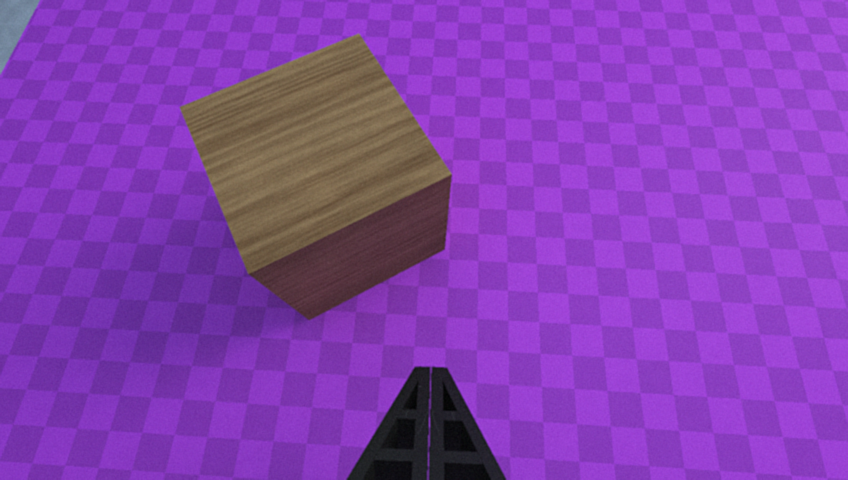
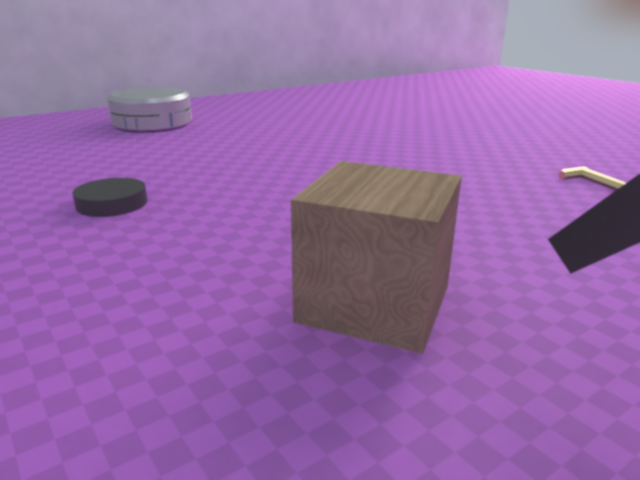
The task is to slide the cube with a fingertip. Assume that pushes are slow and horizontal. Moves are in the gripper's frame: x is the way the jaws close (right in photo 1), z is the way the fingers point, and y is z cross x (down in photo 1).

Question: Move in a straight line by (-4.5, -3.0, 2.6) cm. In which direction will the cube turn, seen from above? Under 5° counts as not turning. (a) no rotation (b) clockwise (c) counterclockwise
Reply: b

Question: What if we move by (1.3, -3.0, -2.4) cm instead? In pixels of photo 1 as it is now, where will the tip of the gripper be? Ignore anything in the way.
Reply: (505, 345)
